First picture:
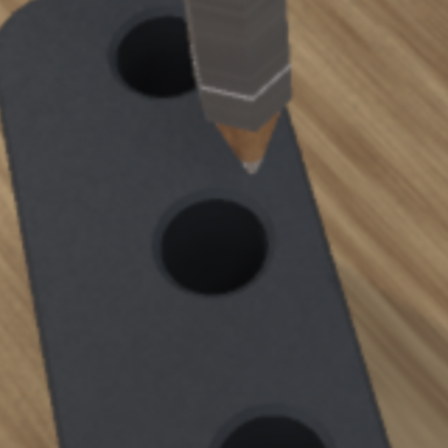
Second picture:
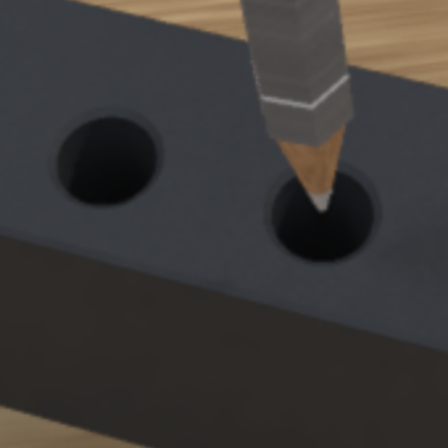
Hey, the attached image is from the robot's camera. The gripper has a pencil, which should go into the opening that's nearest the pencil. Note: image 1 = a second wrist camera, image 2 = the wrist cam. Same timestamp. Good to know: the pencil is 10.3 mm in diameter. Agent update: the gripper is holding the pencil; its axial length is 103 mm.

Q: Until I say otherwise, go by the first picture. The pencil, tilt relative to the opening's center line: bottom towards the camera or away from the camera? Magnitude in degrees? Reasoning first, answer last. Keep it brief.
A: If it were straight, the pencil would be seen about 32° from end-on
It's seen about 26° from end-on
Its tail end leans 32 - 26 = 6° towards the camera, so its bottom points away from the camera
Final answer: Away, 6 degrees

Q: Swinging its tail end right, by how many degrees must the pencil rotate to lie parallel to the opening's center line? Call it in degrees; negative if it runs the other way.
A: 1

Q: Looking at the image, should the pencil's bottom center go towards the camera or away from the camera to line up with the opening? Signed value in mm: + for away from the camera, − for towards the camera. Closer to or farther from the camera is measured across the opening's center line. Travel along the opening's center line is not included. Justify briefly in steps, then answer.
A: The first picture: bottom at (252, 169), opening at (214, 241)
The second picture: bottom at (322, 206), opening at (322, 210)
Let g be the gap along the axis, d the offset away from the first picture's camera, and s the offset to the right in the first picture
s ≈ 4.8 mm
In the first picture it looks 7.3 mm out along the axis: 0.5 g + 0.87 d - 0.02 s = 7.3
In the second picture it looks 0.5 mm out along the axis: 0.47 g - 0.38 d - 0.8 s = 0.5
Solving: g = 11.0 mm, d = 2.2 mm
Final answer: -2.2

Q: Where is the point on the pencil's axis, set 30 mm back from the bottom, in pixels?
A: (237, 32)

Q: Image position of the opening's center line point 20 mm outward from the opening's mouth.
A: (205, 144)

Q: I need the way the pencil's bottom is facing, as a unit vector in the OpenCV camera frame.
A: [0.01, 0.60, 0.80]

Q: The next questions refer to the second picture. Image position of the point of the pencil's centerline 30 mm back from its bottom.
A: (295, 40)

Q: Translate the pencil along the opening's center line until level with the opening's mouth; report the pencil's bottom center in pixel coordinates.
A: (322, 252)

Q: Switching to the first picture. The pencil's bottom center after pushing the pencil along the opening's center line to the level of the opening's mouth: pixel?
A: (255, 220)

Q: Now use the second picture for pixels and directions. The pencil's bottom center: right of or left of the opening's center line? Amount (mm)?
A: 0.0 mm

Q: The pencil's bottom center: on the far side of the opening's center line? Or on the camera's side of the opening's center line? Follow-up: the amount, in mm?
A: Camera's side, 5.3 mm

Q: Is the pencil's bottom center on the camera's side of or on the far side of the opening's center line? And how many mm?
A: Camera's side, 5.3 mm
